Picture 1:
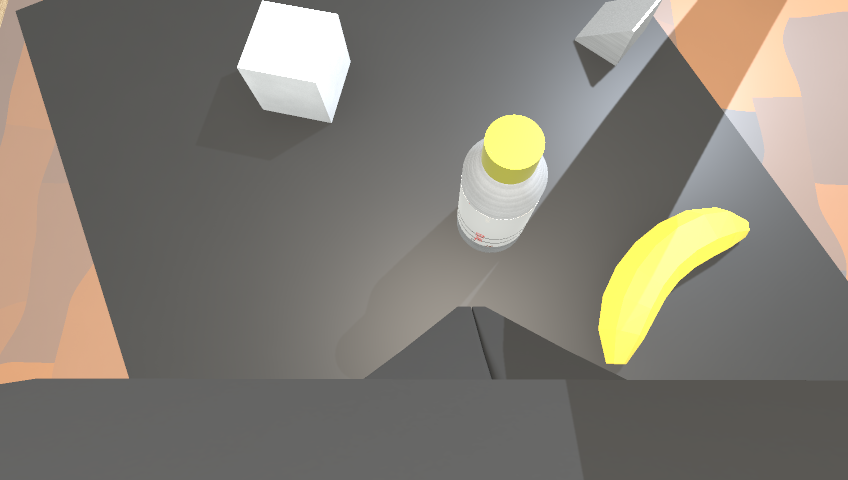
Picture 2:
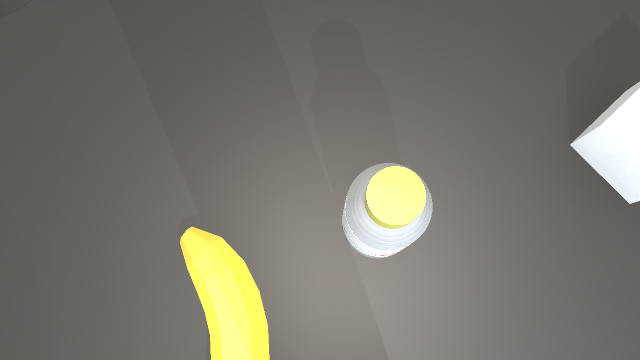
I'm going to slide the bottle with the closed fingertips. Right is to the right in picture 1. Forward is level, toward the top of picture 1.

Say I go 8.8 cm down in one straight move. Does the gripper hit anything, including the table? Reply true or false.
false
